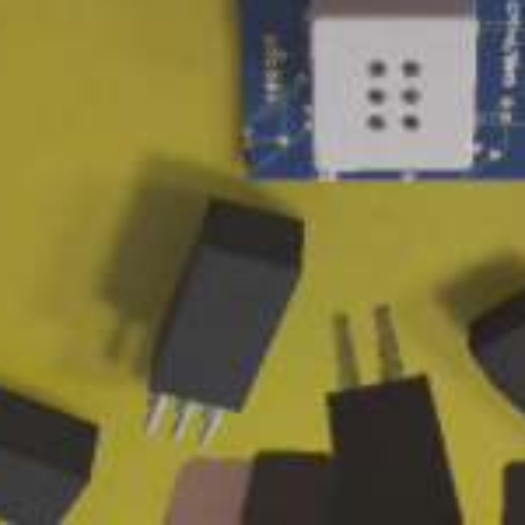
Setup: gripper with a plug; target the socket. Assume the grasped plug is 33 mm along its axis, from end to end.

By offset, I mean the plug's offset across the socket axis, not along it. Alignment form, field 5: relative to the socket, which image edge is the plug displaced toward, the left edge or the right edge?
Left edge
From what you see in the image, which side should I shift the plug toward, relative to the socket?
The right
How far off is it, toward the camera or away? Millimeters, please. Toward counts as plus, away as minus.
+0.8 mm
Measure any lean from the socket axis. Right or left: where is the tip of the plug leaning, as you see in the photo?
left
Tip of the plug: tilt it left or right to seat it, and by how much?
Right by 9.8°
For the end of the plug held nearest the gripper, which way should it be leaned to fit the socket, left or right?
left
